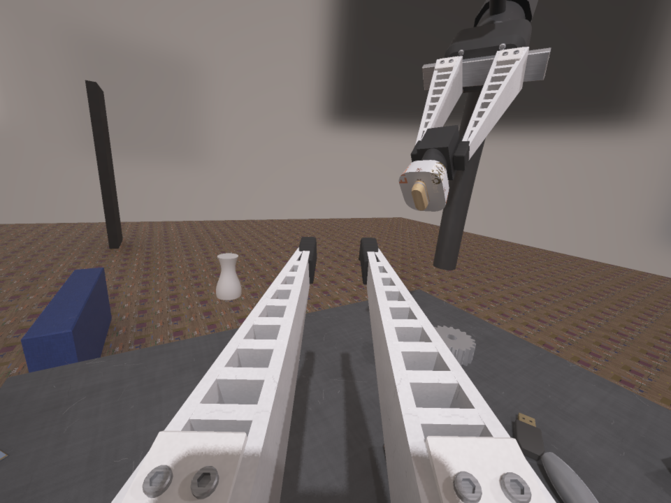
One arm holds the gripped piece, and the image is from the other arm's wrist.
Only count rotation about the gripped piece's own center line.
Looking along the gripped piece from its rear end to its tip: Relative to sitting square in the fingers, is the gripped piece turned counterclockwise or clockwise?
clockwise
